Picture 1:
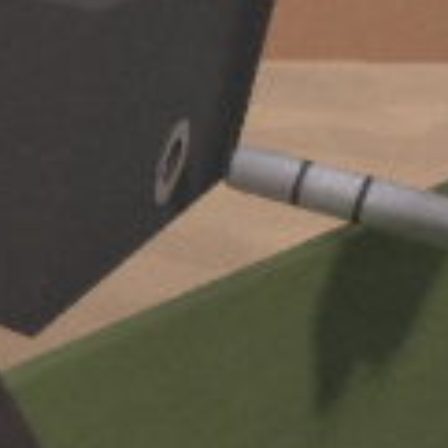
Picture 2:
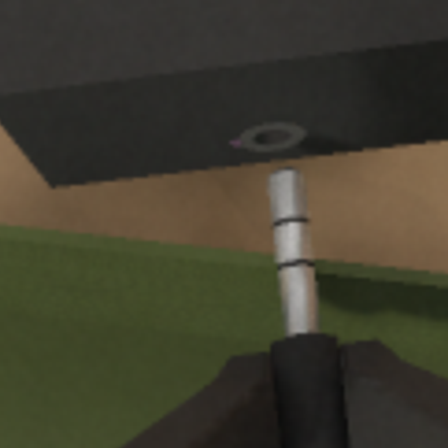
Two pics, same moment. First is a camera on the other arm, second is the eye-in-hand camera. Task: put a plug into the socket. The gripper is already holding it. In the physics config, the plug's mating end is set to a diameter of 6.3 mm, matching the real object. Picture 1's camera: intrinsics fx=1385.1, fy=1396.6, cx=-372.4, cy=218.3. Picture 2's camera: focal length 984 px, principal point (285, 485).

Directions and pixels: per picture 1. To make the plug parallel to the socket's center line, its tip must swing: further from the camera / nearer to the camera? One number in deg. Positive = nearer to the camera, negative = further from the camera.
0

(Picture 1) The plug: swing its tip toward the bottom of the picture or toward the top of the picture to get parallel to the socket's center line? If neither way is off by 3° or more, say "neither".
neither
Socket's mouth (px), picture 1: (171, 161)
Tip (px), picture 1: (229, 164)
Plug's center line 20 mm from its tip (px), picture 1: (389, 206)
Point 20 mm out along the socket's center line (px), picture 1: (325, 203)
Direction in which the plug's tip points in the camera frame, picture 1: [-0.78, -0.29, 0.55]
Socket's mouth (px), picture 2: (272, 137)
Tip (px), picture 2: (285, 172)
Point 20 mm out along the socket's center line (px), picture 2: (284, 248)
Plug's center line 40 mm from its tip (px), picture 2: (310, 398)
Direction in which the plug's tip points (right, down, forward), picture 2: [-0.11, -0.99, 0.05]
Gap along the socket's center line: 6.9 mm
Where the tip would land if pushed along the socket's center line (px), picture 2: (281, 133)
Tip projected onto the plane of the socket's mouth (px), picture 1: (177, 150)

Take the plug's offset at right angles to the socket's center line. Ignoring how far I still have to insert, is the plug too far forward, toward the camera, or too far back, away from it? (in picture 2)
It's too far forward.

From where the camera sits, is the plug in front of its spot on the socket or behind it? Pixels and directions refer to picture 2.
in front

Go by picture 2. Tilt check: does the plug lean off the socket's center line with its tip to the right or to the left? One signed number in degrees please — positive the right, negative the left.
0
